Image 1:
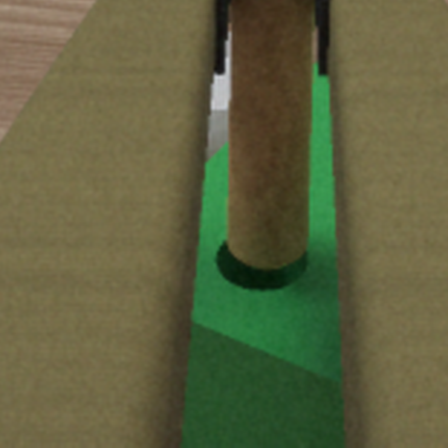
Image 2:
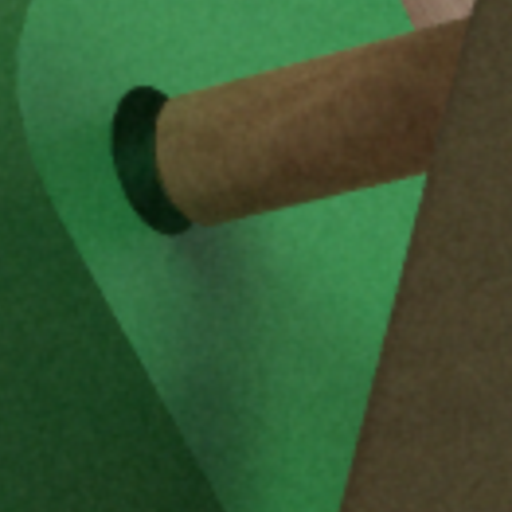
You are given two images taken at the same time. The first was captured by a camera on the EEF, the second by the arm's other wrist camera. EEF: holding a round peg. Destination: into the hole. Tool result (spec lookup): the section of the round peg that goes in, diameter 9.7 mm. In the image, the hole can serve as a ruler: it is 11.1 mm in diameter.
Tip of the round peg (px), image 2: (181, 164)
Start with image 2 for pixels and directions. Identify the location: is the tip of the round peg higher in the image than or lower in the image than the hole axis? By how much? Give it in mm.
Lower, 1 mm
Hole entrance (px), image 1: (262, 258)
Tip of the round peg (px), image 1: (267, 249)
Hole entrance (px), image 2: (159, 160)
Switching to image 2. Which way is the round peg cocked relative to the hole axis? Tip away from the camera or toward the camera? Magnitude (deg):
0 degrees
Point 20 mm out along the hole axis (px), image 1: (265, 107)
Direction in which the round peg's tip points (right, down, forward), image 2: [-0.92, 0.22, 0.32]
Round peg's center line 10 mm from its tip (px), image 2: (301, 133)
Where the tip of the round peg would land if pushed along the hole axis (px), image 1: (267, 260)
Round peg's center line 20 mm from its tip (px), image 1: (270, 97)
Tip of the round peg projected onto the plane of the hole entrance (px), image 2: (163, 169)
